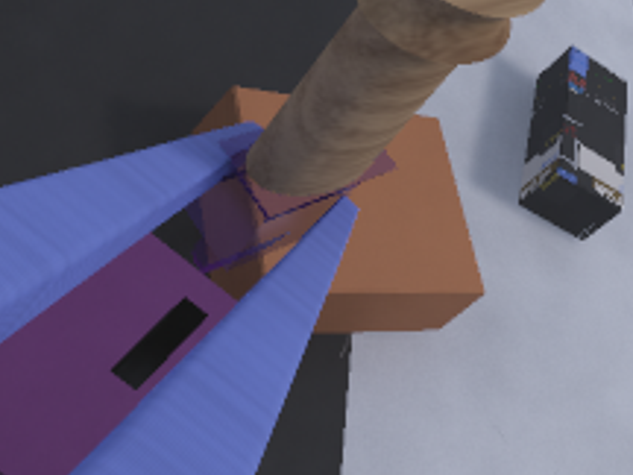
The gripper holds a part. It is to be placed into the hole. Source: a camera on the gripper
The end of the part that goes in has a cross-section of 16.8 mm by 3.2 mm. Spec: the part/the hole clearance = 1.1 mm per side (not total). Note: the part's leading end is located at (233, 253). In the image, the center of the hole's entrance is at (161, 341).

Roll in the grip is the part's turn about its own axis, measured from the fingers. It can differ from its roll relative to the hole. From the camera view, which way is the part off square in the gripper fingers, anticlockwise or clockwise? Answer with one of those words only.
clockwise
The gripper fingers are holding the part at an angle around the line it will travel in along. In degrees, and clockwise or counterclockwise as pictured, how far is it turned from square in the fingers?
20 degrees, clockwise
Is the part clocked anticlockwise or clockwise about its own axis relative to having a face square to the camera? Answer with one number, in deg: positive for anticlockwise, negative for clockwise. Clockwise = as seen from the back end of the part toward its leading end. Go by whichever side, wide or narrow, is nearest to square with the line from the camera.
-25
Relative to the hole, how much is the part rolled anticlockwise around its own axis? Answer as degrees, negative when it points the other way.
-20
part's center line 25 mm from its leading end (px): (306, 163)
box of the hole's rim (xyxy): [109, 296, 209, 391]
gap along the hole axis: 29.5 mm
